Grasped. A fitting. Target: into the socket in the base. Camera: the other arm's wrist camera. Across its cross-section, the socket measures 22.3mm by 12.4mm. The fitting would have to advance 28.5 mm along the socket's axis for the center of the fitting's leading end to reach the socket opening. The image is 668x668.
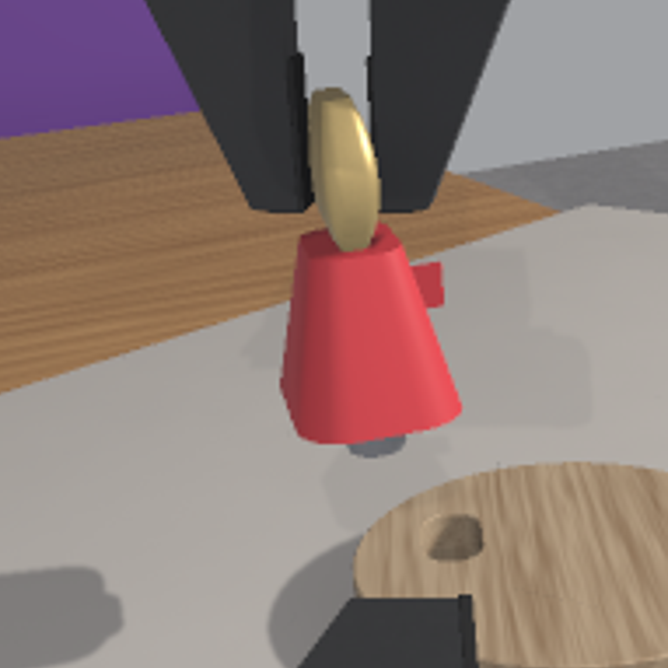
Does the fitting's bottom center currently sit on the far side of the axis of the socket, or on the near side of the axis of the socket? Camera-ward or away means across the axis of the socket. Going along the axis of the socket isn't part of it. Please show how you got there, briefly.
Bottom at [372, 435], socket at [452, 536]
Gap along the axis ≈ 28.5 mm
Pushed straight in, it lands at [384, 562]
Its miss has a component of 20.9 px to the near side
Scale that way ≈ 2.19 px/mm
Offset = 20.9 / 2.19 = 9.5 mm
=> Near side

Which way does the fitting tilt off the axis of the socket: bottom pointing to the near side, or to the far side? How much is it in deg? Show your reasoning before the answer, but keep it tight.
If it were straight, the fitting would be seen about 68° from end-on
It's seen about 66° from end-on
Its tail end leans 68 - 66 = 2° to the near side, so its bottom points to the far side
=> Far side, 2 degrees

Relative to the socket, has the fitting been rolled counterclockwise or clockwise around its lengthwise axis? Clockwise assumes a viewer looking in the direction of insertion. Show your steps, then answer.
Across its bottom, its midline runs from [344, 440] to [399, 430]
Matched to the socket, that would run from [344, 438] to [400, 433]
So it's rolled about 12° counterclockwise
=> Counterclockwise

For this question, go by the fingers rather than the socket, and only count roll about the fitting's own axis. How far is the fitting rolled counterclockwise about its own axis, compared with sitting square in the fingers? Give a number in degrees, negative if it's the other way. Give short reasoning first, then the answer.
Across its bottom, its midline runs from [344, 440] to [399, 430]
Square in the fingers, that would run from [344, 436] to [399, 435]
So it's rolled about 22° counterclockwise
=> 22

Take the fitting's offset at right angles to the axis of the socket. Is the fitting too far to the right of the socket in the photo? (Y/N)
N

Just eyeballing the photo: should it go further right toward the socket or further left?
It should go further right.
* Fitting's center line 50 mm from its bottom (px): [340, 171]
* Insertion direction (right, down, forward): [0.08, 0.86, 0.51]
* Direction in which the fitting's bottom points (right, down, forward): [0.10, 0.84, 0.54]
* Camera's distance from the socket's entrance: 25.4 cm
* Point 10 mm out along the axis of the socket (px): [449, 494]
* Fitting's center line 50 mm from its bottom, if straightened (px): [345, 169]
